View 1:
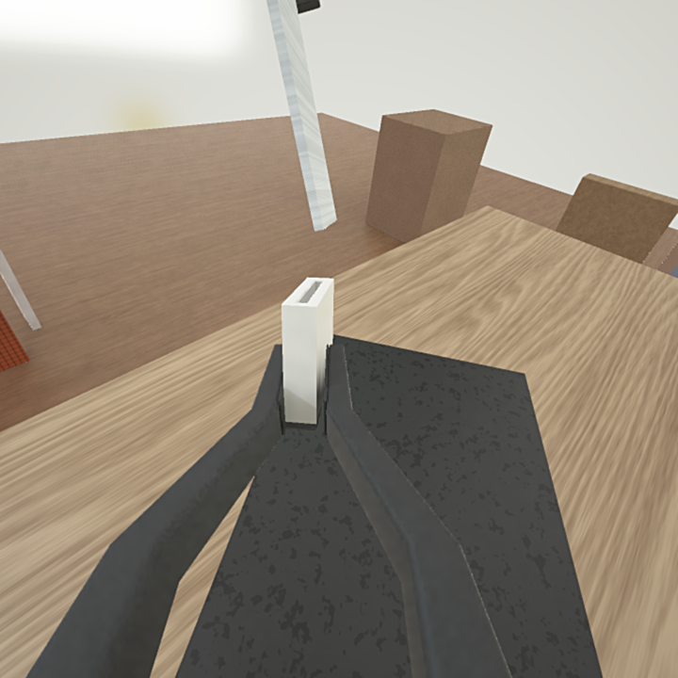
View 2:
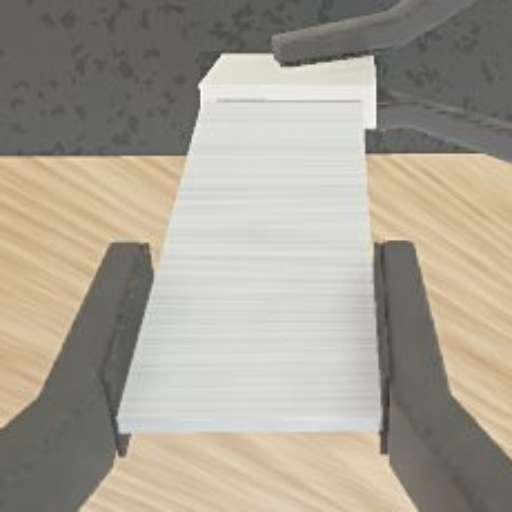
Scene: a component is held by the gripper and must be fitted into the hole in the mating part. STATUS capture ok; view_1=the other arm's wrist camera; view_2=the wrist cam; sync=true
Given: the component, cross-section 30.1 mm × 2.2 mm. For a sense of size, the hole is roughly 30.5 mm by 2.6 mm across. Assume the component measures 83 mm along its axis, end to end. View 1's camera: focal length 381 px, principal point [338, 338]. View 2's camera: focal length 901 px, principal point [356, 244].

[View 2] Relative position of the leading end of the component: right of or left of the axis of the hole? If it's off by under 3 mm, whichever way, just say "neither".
neither

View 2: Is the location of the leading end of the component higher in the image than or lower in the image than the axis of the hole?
Higher

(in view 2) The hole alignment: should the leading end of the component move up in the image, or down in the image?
Down

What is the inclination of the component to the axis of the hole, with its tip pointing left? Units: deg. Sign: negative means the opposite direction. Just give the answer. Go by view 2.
1

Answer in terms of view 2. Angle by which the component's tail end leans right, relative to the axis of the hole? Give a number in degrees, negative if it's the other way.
1

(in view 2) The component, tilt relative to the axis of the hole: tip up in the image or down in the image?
Up

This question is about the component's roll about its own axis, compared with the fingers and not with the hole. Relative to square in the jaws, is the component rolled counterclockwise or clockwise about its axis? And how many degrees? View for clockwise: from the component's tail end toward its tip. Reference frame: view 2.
0°
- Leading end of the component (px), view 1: [327, 225]
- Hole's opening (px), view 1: [311, 289]
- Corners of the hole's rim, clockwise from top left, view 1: [315, 279], [323, 280], [306, 302], [296, 302]
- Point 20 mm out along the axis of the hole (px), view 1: [311, 219]
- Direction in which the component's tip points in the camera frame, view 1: [0.19, 0.92, 0.34]
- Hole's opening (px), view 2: [288, 106]
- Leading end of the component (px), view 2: [282, 106]
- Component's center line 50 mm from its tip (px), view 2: [266, 259]
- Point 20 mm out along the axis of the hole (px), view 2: [280, 131]
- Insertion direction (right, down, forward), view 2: [0.00, -0.38, 0.93]
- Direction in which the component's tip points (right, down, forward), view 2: [-0.02, -0.57, 0.82]
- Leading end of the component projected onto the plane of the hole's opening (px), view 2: [289, 85]
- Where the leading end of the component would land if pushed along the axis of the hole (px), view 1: [326, 290]

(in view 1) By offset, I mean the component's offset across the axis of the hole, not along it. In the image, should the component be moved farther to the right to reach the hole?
No

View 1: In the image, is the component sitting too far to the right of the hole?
Yes
